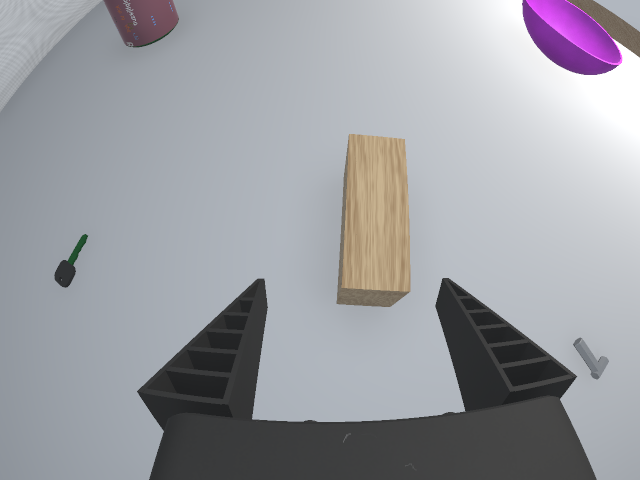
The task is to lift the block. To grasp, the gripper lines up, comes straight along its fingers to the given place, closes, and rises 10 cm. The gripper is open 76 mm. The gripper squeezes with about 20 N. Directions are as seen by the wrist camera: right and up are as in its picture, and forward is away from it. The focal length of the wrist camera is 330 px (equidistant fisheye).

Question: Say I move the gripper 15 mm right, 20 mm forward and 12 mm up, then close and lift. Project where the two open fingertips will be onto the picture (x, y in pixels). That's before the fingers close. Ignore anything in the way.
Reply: (303, 262) and (452, 261)

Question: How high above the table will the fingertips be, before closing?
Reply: 50 mm

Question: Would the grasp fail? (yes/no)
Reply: no

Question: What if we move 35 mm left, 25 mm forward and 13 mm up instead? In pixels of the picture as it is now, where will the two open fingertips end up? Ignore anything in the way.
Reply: (207, 258) and (355, 260)

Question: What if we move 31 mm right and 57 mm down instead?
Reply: (337, 410) and (486, 397)
